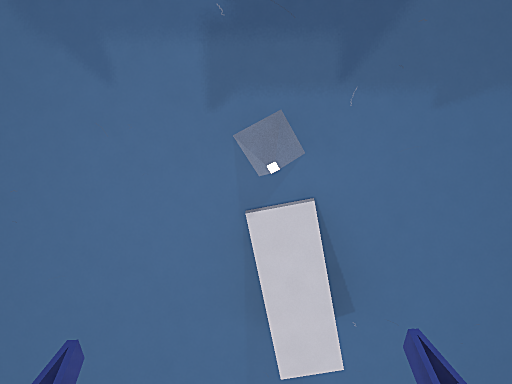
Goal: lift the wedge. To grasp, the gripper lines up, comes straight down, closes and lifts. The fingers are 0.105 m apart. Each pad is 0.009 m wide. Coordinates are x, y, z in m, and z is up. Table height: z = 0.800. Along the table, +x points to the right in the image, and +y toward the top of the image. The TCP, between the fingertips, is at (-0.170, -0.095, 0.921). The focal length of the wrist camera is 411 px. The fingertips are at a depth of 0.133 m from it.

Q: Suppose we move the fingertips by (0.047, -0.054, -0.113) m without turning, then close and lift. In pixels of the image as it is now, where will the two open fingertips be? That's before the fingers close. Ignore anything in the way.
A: (235, 247) and (400, 243)

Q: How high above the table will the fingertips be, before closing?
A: 0.008 m

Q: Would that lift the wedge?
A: Yes.

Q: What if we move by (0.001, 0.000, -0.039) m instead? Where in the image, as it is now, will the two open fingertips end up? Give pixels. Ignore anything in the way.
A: (116, 265) and (375, 258)

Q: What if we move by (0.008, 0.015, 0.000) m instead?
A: (96, 315) and (439, 305)

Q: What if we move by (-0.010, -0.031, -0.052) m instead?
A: (109, 297) and (332, 290)

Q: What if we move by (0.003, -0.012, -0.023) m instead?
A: (116, 317) and (387, 309)

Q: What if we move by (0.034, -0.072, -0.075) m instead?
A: (213, 315) and (395, 310)

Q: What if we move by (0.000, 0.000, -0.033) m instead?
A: (108, 275) and (376, 268)

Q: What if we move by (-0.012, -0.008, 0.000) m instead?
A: (49, 364) and (365, 353)
